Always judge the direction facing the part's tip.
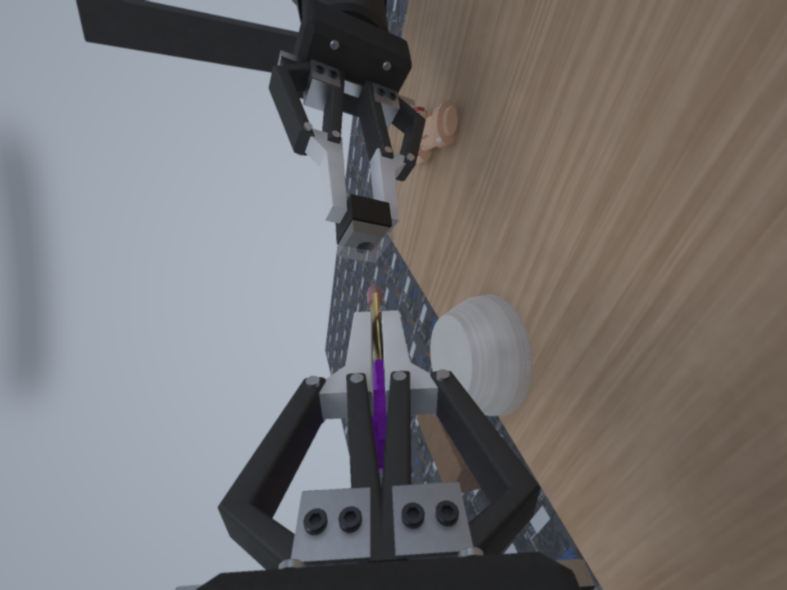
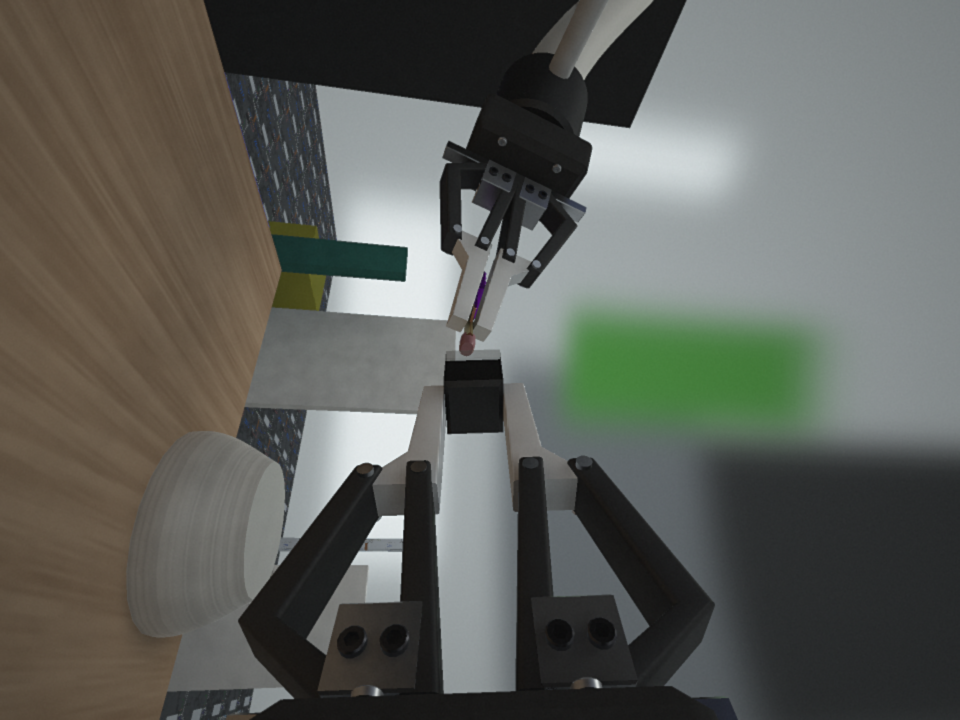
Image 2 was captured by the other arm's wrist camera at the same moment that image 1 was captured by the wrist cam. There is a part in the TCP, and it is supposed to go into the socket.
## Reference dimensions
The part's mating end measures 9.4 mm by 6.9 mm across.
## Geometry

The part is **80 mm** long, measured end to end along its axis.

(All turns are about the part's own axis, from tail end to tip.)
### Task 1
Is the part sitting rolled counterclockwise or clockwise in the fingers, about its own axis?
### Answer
counterclockwise
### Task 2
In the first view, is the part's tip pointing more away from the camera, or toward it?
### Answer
away
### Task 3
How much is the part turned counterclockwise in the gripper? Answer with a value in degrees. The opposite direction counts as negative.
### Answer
+9
